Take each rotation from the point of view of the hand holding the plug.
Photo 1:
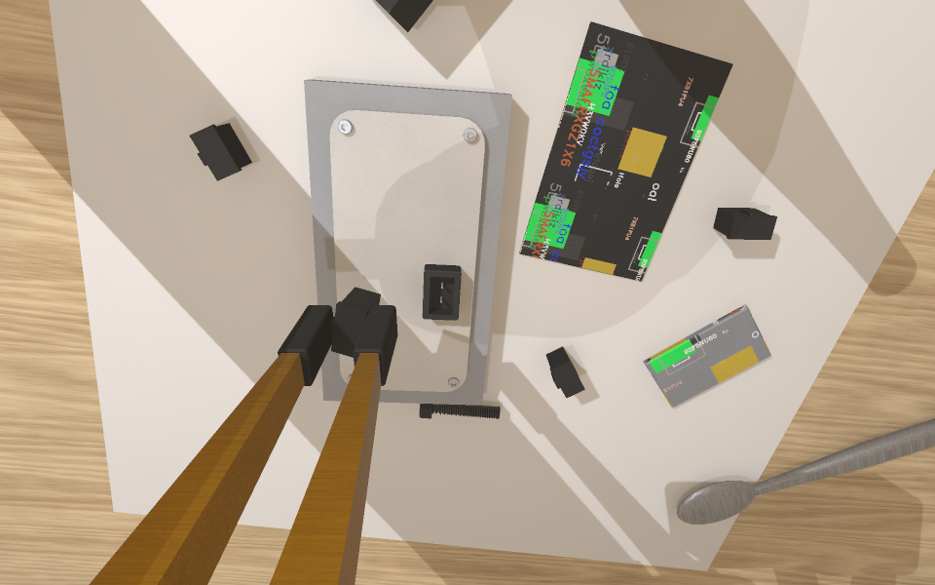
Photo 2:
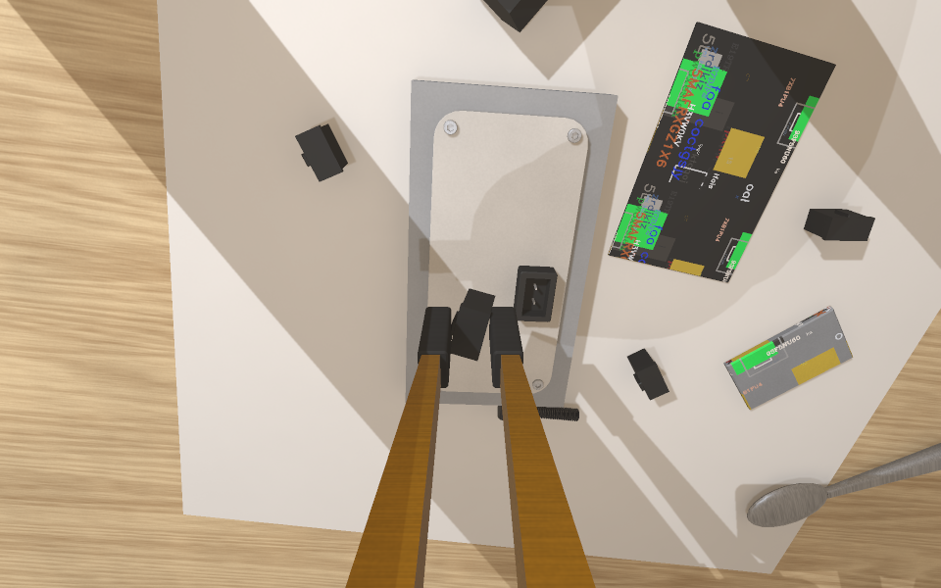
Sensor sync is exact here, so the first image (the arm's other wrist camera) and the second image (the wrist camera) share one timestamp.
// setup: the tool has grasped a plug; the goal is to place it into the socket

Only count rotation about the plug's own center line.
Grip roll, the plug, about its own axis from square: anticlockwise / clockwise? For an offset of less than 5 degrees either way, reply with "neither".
Clockwise

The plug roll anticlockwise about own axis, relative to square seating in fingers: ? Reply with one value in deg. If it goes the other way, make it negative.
-13

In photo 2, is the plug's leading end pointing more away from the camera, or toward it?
Away
